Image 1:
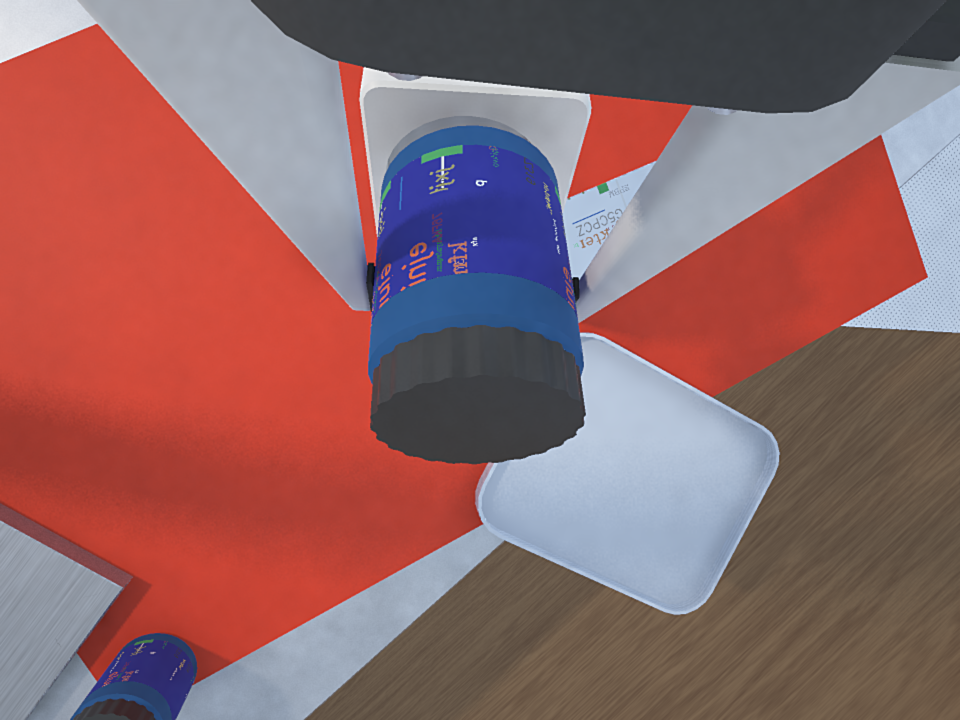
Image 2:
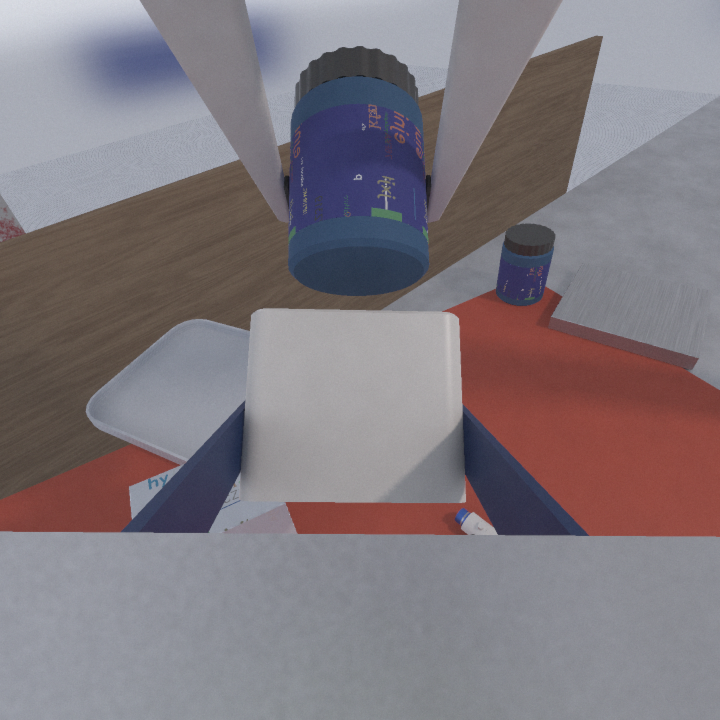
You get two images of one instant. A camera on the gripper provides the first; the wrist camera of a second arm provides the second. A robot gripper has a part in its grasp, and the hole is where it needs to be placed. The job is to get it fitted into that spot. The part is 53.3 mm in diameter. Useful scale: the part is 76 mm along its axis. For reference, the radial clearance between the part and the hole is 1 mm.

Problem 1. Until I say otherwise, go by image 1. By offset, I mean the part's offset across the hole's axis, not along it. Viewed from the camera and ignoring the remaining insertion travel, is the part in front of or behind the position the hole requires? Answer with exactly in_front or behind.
in_front
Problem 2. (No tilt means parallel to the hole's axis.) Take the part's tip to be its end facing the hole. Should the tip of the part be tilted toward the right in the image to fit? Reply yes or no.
yes
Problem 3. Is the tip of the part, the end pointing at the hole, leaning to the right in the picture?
No
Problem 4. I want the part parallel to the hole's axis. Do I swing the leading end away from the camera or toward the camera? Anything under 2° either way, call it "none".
none
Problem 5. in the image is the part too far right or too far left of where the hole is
too far right
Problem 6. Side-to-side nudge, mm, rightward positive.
-1.5 mm
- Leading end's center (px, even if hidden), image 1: [469, 196]
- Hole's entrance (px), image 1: [465, 184]
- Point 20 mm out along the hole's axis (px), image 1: [465, 228]
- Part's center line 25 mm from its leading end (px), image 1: [472, 259]
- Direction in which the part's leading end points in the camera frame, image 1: [-0.03, -0.86, 0.51]
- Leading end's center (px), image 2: [358, 274]
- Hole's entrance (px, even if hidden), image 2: [359, 338]
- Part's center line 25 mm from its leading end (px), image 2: [357, 214]
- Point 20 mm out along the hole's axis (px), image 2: [359, 291]
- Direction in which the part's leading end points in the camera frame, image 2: [0.01, 0.98, -0.19]
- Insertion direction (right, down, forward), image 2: [-0.01, 0.98, -0.21]
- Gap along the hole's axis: 21.0 mm
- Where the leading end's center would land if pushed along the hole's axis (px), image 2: [358, 327]
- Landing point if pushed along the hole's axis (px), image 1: [470, 148]
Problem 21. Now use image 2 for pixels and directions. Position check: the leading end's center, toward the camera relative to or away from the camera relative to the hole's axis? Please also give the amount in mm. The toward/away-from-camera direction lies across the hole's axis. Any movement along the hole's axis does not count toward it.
15.3 mm toward
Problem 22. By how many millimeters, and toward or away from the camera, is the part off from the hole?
15.3 mm toward the camera.
